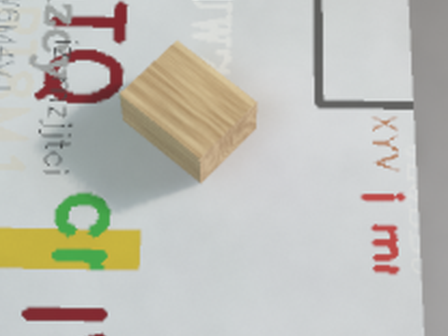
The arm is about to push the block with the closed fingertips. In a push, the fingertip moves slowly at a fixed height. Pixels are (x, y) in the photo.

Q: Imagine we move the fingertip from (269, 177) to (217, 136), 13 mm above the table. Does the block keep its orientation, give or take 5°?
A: Yes.
